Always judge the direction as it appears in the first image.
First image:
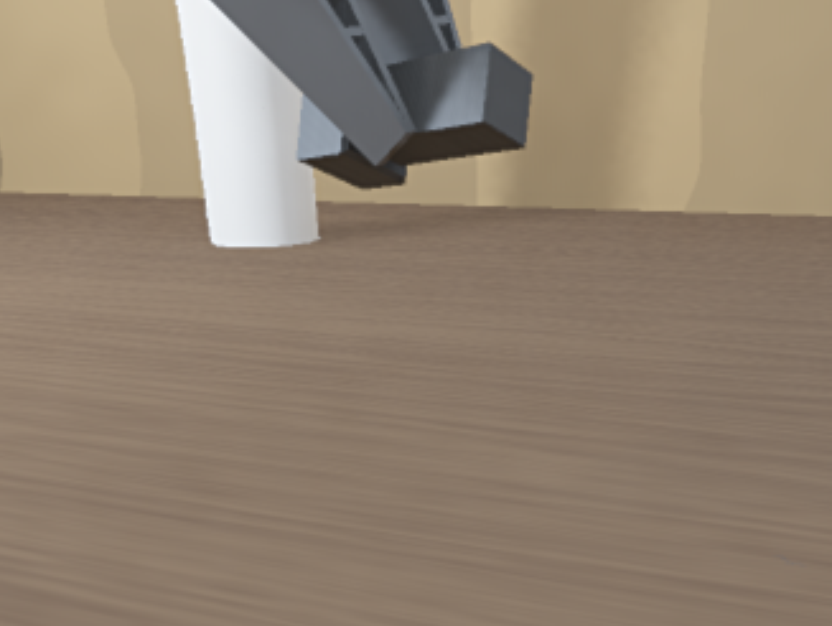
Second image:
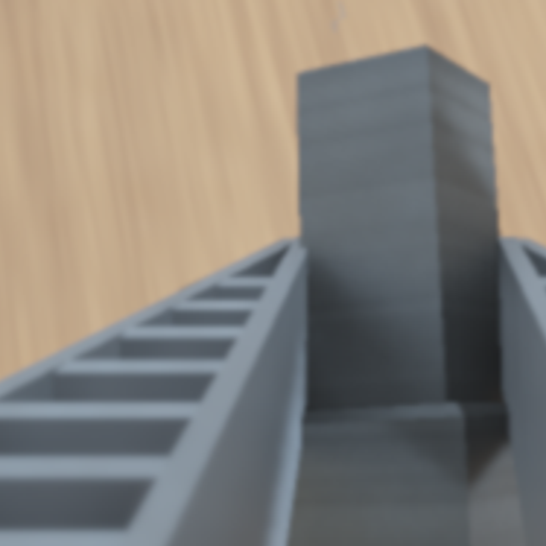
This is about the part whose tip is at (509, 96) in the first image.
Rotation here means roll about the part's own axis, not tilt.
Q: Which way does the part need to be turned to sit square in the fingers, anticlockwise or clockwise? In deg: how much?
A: 28 degrees anticlockwise

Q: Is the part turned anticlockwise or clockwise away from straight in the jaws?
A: Clockwise
